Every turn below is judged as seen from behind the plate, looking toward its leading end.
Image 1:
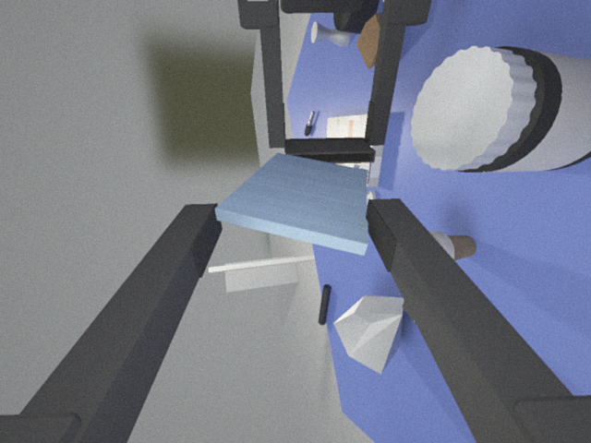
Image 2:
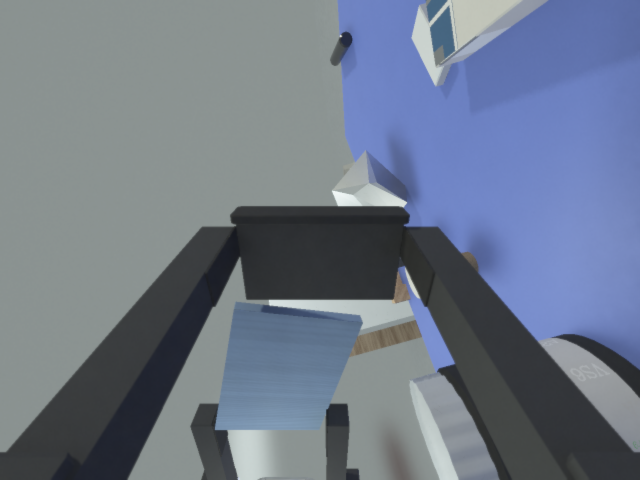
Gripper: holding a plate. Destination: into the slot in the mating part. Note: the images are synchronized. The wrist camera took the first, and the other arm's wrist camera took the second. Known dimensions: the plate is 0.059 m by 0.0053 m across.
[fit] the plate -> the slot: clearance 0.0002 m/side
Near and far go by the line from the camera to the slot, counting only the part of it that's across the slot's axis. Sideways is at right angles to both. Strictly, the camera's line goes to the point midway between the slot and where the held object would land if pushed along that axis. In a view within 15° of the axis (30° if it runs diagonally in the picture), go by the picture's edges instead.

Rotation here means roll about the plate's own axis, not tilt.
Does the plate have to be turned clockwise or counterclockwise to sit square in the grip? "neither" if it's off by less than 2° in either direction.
counterclockwise

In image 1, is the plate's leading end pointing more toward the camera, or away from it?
away
